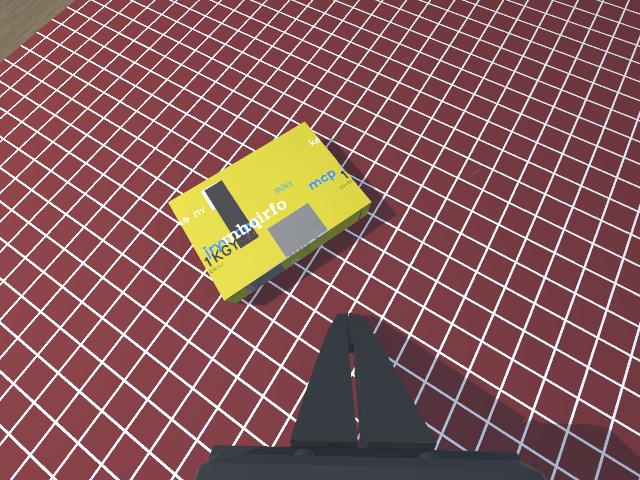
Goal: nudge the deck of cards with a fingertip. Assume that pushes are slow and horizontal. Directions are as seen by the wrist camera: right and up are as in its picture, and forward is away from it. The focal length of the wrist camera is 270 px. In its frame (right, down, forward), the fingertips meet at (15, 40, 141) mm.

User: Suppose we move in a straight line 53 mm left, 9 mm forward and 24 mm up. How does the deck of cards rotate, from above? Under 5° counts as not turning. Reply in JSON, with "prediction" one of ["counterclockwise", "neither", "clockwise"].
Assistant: {"prediction": "clockwise"}

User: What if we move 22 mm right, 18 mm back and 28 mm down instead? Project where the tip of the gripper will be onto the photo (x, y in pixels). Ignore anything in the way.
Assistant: (400, 388)

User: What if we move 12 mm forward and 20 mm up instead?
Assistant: (345, 276)

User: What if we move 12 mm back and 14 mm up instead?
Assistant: (350, 295)

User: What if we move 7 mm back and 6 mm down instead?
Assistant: (349, 331)
